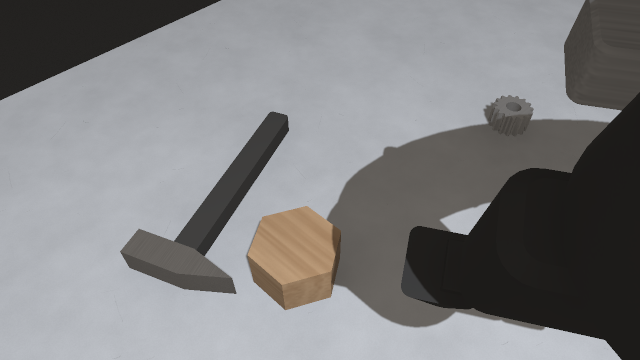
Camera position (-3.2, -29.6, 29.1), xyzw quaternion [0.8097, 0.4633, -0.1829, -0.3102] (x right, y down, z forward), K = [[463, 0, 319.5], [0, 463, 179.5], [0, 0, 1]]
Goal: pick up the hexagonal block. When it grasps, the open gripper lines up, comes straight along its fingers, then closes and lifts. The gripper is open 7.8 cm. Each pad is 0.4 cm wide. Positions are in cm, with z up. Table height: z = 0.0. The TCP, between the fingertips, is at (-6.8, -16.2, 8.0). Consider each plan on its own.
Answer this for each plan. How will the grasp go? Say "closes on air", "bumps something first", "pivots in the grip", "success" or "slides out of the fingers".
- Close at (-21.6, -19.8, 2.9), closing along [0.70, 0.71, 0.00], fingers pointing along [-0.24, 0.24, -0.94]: slides out of the fingers
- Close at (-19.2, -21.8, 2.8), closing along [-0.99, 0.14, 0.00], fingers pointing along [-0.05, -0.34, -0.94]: success
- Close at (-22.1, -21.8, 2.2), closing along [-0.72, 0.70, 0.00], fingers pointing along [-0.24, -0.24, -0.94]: bumps something first
